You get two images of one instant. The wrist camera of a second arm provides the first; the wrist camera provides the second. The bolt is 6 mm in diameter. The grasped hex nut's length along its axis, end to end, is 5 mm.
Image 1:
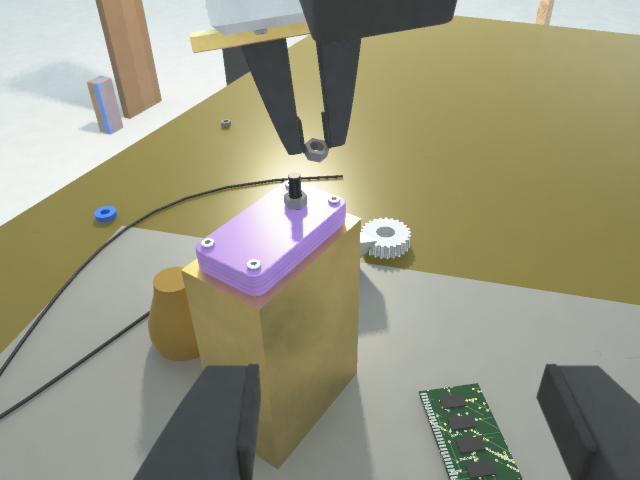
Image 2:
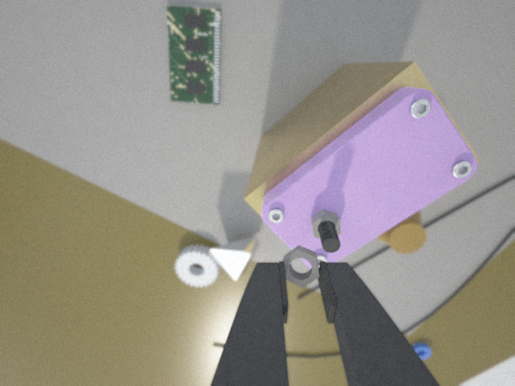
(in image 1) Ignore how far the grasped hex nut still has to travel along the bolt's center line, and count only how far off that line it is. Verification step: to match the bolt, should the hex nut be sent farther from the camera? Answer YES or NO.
NO
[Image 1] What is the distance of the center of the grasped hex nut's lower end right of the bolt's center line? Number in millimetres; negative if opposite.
+9.8
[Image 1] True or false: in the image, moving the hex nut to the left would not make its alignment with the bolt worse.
True
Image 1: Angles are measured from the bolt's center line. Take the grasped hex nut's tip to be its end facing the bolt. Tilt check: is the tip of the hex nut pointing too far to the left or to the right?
left
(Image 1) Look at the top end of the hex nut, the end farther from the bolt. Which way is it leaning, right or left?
Right
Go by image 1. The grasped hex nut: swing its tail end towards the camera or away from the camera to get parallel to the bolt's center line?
Away
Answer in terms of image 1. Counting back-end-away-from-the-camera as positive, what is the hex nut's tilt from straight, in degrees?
-15.2 degrees
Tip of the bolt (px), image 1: [294, 175]
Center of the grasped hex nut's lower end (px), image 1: [315, 154]
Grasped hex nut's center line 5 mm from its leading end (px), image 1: [317, 146]
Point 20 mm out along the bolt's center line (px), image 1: [292, 135]
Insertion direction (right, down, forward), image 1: [0.02, 0.81, 0.59]
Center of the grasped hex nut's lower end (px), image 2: [301, 262]
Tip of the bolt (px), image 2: [331, 245]
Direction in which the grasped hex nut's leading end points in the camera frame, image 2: [0.20, -0.11, 0.97]
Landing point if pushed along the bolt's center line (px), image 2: [299, 246]
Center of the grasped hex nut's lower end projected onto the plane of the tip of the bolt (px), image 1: [315, 171]
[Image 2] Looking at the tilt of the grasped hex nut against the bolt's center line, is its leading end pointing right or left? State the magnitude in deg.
Right, 3.6°
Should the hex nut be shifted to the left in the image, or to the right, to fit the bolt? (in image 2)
It should be shifted to the right.
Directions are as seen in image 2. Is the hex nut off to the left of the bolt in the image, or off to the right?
It's off to the left.
